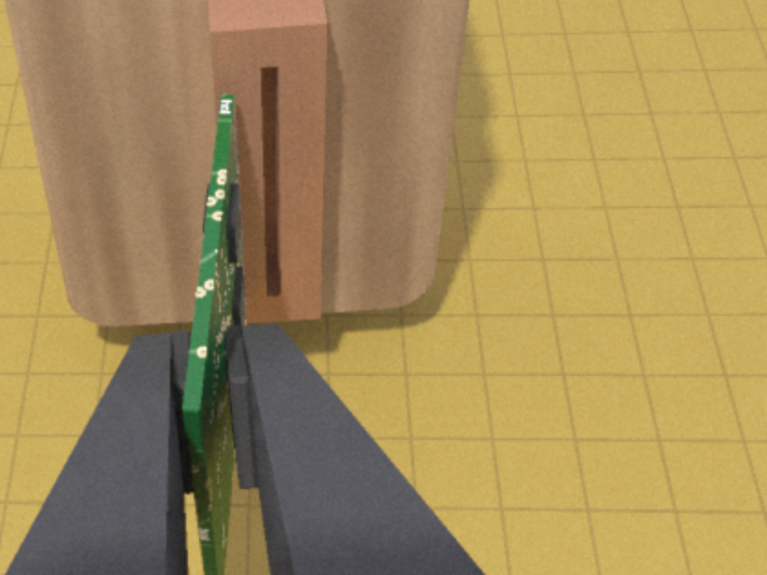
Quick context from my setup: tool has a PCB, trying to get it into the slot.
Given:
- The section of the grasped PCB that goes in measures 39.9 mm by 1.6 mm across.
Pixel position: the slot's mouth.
(271,192)
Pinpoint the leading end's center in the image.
(235,213)
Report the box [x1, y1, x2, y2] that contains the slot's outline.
[260, 66, 281, 296]
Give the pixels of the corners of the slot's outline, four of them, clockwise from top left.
(260,67), (278,66), (281,295), (266,296)
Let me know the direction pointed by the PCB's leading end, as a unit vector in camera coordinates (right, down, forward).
[0.11, -0.76, 0.64]
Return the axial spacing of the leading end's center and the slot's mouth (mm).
1.3 mm
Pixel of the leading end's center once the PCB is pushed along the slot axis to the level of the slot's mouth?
(234,206)
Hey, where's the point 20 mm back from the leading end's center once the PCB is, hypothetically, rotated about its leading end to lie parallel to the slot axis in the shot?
(244,336)
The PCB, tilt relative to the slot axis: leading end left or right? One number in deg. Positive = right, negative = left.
7
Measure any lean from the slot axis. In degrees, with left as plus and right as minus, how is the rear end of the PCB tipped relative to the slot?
+7°
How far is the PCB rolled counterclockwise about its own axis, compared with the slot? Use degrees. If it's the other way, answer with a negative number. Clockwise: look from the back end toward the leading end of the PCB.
0
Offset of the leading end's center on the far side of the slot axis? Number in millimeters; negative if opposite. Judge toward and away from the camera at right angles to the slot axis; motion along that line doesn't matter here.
1.9
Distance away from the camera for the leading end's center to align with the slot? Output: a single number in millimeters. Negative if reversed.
-1.9
